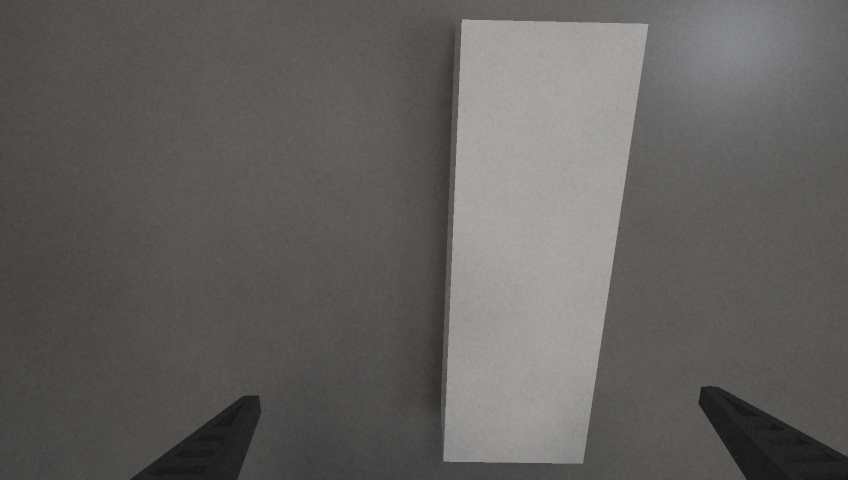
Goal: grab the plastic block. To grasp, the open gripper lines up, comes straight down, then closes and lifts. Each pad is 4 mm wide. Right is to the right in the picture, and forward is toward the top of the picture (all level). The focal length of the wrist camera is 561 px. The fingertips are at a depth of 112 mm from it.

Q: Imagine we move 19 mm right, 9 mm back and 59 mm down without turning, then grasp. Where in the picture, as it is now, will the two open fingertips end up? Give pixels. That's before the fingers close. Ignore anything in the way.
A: [376, 309] and [666, 303]

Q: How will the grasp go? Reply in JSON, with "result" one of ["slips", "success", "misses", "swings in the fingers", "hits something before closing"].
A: {"result": "success"}
